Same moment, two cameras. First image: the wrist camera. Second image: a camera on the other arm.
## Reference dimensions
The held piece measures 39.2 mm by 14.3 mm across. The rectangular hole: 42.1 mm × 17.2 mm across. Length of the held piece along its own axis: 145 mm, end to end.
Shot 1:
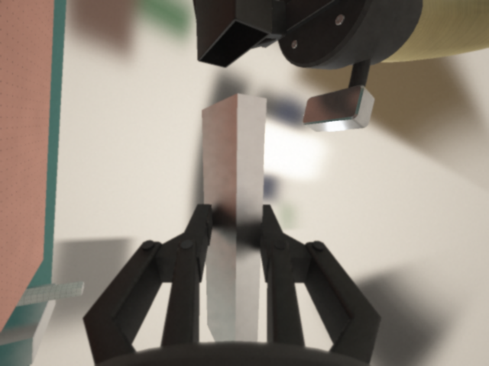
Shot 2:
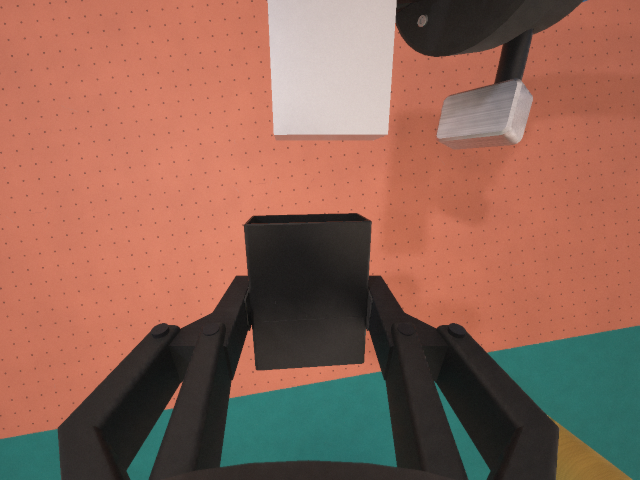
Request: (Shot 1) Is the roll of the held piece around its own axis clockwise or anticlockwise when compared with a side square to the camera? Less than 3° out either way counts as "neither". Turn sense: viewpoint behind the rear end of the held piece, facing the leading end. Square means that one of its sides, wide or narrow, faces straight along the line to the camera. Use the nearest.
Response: Clockwise

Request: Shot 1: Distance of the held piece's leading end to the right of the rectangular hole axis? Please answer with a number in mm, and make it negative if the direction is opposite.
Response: 0

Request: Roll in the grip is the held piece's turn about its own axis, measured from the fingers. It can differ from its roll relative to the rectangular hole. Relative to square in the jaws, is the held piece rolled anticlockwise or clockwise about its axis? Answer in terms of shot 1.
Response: Clockwise

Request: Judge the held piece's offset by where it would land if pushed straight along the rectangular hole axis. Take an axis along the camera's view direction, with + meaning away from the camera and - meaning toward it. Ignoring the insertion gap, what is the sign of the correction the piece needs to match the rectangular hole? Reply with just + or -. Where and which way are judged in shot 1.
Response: +

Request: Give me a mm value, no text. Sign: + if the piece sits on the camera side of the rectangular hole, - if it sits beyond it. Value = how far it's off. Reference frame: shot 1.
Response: 10
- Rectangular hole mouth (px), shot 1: (229,49)
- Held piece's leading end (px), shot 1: (229,104)
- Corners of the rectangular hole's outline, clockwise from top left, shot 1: (235,20), (269,33), (225,67), (199,61)
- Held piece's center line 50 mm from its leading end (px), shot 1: (229,202)
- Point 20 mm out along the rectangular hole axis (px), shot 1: (229,91)
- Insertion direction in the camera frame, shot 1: [0.01, -0.98, -0.19]
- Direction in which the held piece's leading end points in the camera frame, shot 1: [0.01, -0.98, -0.19]
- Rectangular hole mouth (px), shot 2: (307,218)
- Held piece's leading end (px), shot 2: (328,137)
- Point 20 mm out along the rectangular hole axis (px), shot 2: (306,162)
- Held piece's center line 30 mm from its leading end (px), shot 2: (329,42)
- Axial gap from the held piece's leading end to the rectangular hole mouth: 29 mm
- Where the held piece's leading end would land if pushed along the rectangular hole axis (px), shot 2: (328,215)
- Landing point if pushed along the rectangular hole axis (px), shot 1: (229,38)
